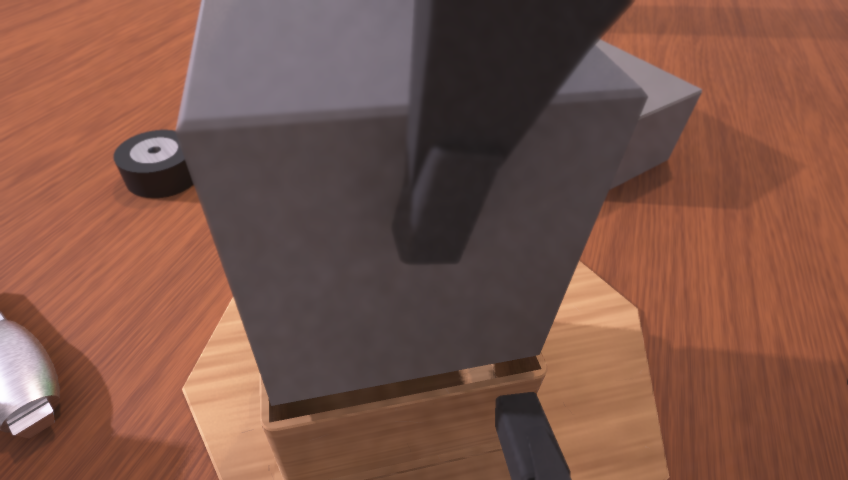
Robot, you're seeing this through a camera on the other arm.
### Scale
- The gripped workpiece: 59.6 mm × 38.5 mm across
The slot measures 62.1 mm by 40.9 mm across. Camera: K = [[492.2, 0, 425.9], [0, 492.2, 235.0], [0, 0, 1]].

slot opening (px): (395, 319)
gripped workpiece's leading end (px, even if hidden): (396, 310)
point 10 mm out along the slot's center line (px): (396, 294)
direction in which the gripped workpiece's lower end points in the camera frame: [-0.06, 0.71, 0.71]
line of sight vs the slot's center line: 35°
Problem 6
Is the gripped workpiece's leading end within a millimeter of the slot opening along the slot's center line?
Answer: no
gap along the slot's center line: 4.0 mm
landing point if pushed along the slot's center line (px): (395, 319)
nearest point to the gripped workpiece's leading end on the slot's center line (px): (396, 310)
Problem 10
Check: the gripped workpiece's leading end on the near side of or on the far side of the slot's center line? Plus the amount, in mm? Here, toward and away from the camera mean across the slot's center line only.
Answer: 0.1 mm to the near side
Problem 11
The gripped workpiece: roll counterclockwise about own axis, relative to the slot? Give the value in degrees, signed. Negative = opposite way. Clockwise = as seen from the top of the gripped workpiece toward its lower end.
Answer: 0
